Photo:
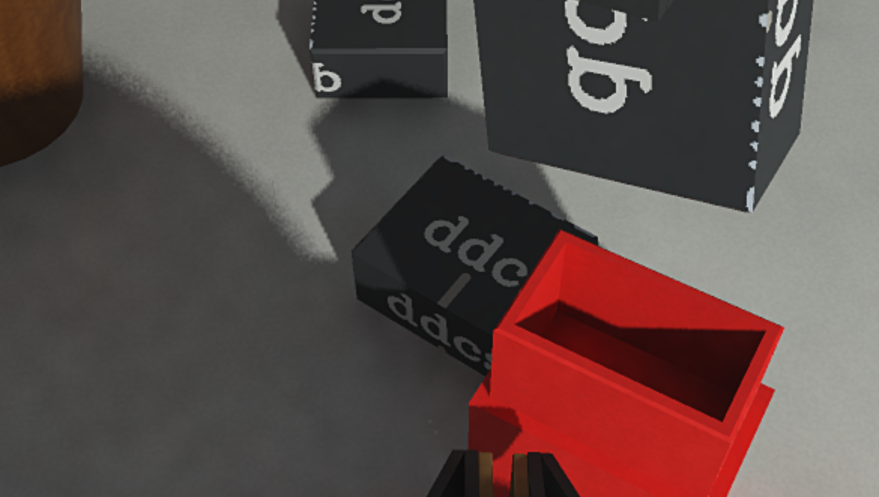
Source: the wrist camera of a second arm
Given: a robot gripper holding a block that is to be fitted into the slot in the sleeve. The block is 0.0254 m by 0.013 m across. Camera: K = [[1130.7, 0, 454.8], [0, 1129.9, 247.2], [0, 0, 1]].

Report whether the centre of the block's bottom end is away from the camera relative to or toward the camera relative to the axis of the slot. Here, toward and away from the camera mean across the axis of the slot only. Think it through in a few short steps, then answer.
Leading end at (642, 148), slot at (639, 327)
Gap along the axis ≈ 34.6 mm
Pushed straight in, it lands at (602, 344)
Its miss has a component of 25.5 px toward the camera
Scale that way ≈ 7.06 px/mm
Offset = 25.5 / 7.06 = 3.6 mm
Answer: toward
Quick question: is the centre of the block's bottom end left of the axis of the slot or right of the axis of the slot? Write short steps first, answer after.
Leading end at (642, 148), slot at (639, 327)
Gap along the axis ≈ 34.6 mm
Pushed straight in, it lands at (602, 344)
Its miss has a component of 32.3 px left
Scale that way ≈ 8.55 px/mm
Offset = 32.3 / 8.55 = 3.8 mm
Answer: left
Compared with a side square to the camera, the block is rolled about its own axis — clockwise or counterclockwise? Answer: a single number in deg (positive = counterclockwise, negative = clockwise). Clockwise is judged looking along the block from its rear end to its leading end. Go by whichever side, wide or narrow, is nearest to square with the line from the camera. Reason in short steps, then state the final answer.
Across its leading end, its midline runs from (527, 123) to (768, 176)
Square to the camera, that would run from (514, 150) to (774, 146)
So it's rolled about 23° clockwise
Answer: -23
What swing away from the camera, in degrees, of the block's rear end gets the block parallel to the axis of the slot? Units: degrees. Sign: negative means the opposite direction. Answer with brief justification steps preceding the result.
If it were straight, the block would be seen about 43° from end-on
It's seen about 56° from end-on
Its rear end leans 56 - 43 = 13° away from the camera, so its leading end points toward the camera
Answer: -13
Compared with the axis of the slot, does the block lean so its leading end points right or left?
right
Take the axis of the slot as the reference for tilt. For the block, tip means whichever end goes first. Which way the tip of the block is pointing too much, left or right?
It points too much to the right.
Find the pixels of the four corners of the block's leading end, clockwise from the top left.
(554, 94), (789, 142), (746, 212), (499, 154)
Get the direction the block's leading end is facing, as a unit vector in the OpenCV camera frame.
[0.10, 0.78, 0.62]
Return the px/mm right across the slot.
8.5
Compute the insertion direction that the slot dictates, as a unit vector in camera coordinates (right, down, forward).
[0.00, 0.60, 0.80]
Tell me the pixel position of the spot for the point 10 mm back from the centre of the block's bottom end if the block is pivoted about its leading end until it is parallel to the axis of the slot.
(657, 70)
